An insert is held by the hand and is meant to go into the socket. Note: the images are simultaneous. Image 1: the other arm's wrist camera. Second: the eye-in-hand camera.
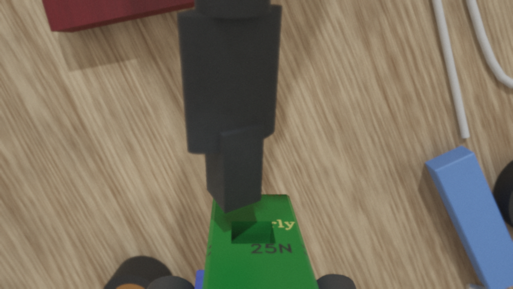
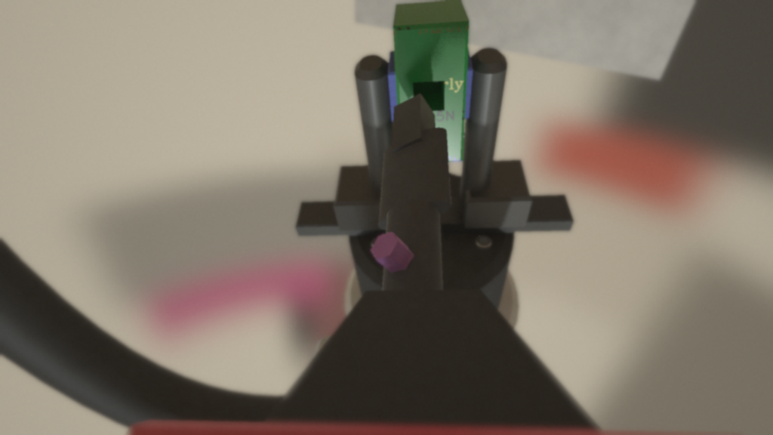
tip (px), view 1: (233, 196)
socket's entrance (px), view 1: (252, 231)
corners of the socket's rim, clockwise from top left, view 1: (231, 221), (271, 221), (275, 243), (231, 243)
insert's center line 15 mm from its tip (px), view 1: (233, 108)
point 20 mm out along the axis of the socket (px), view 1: (256, 109)
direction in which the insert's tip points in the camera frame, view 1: [-0.03, 0.86, 0.52]
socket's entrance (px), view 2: (428, 96)
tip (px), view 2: (414, 110)
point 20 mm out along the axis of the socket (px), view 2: (432, 141)
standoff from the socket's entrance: 6.3 mm
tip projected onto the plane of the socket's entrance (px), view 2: (414, 97)
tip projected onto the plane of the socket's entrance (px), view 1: (233, 232)
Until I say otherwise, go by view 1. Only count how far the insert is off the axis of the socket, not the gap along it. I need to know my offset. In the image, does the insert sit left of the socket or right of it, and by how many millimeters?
Left of it, 3.1 mm
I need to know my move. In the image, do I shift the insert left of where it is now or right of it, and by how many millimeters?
Right of it, 3.1 mm
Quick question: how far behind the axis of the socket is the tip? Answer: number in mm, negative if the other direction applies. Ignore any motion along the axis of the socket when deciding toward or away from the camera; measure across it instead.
-0.1
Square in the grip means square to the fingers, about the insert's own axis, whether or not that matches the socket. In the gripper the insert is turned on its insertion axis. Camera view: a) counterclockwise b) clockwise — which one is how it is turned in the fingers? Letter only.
a
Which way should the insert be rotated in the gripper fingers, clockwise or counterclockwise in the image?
Clockwise
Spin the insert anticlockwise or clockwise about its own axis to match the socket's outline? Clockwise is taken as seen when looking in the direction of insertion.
clockwise
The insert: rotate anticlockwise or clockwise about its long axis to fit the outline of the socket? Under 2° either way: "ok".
clockwise
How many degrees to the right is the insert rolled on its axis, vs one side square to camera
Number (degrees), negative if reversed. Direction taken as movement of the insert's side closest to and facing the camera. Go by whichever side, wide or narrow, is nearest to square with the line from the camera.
28
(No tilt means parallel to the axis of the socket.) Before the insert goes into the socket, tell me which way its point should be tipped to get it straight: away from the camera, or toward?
Toward
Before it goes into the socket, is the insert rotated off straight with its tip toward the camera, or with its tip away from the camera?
It's rotated with its tip away from the camera.
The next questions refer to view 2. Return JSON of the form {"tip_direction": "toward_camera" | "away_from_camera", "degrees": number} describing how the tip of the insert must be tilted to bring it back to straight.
{"tip_direction": "away_from_camera", "degrees": 13}
